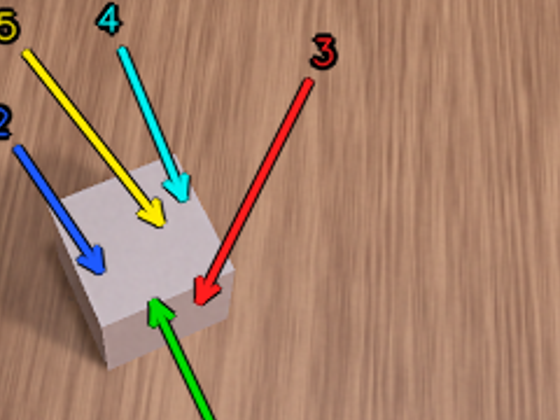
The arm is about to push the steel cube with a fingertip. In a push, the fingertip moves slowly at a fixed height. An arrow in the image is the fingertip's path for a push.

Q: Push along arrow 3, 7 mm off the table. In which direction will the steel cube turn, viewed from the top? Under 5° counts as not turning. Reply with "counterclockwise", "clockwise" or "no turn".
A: clockwise
